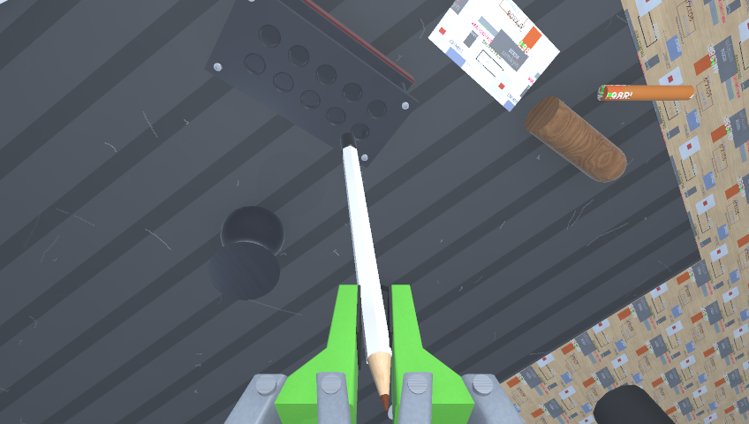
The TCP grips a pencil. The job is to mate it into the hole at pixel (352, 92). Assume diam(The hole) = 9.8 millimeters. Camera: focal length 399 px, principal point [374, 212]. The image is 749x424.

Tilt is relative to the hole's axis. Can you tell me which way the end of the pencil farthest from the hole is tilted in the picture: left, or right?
Right
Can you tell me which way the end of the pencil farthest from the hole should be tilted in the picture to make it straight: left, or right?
Left
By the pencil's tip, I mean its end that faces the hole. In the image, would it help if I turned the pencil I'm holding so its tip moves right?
Yes
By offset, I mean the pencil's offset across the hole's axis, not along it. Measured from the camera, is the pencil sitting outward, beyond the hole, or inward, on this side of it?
Outward
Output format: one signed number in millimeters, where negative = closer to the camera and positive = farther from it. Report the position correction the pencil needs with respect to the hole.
-13.8
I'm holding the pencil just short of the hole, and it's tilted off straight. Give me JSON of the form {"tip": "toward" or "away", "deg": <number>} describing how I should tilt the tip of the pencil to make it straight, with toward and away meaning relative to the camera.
{"tip": "away", "deg": 2}
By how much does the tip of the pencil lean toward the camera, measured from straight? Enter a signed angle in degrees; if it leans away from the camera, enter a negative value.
2°
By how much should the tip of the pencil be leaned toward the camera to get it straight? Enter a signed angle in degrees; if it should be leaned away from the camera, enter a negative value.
-2°
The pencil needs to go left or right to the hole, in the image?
Right
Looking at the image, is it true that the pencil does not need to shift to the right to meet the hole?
No
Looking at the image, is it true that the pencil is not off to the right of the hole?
Yes
